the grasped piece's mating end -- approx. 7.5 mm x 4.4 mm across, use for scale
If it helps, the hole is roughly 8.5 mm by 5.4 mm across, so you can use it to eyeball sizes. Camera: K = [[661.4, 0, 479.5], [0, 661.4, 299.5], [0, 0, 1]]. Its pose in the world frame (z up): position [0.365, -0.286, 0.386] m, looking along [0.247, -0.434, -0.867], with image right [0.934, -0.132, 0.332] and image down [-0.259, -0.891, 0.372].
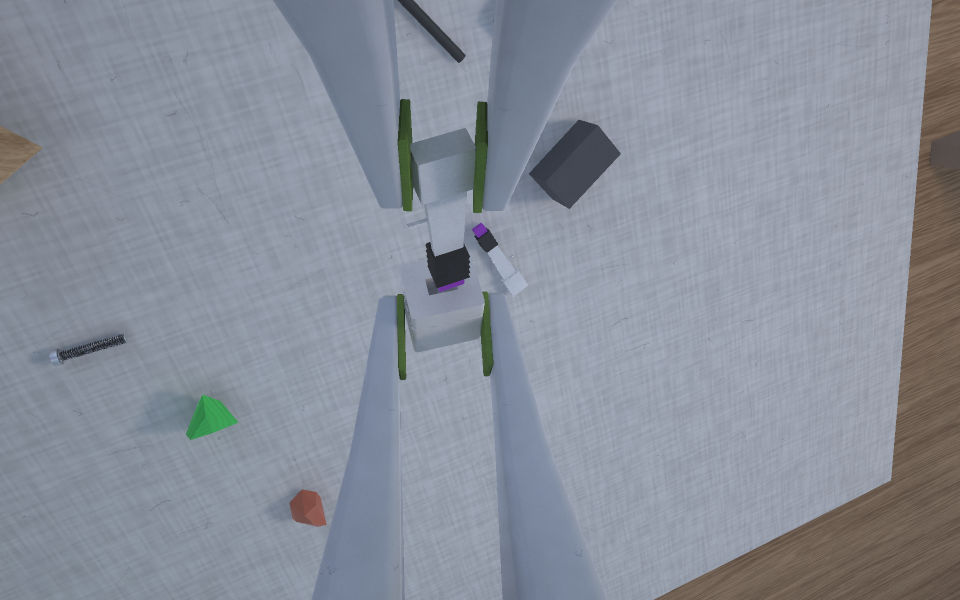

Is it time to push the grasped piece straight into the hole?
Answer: No. Swing the grasped piece's rear end 2 degrees right, pivoting on its leading end. Roll it 7 degrees clockwise, as seen from its rear end. Shift the grasped piece 2 mm left and 1 mm away from the camera. Then push it straight in.
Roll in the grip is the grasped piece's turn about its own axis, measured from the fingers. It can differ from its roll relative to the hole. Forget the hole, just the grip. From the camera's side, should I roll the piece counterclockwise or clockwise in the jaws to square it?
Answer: clockwise
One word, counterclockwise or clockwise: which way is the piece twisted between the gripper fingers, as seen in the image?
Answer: counterclockwise
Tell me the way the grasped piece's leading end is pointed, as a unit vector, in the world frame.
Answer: [0.08, -0.81, -0.58]
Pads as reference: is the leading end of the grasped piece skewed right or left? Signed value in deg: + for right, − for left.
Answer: 2
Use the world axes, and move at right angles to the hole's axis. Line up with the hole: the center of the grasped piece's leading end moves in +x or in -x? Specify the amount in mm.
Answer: -x, 2 mm
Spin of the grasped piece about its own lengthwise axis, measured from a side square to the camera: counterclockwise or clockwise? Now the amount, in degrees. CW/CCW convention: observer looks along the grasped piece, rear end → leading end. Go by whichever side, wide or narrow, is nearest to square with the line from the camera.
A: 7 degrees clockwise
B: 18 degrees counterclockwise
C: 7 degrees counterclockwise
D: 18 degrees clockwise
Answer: B
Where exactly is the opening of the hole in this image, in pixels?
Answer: (441, 284)
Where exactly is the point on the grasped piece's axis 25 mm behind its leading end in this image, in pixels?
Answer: (446, 231)
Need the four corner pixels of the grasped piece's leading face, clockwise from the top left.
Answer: (434, 280), (458, 271), (464, 284), (439, 292)
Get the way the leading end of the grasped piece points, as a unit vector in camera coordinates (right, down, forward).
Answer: [-0.01, 0.48, 0.88]
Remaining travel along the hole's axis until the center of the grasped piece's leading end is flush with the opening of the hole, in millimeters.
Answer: 3 mm
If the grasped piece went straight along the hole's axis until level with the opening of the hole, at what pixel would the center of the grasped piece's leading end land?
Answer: (449, 287)
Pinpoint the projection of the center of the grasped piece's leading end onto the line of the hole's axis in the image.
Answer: (441, 278)
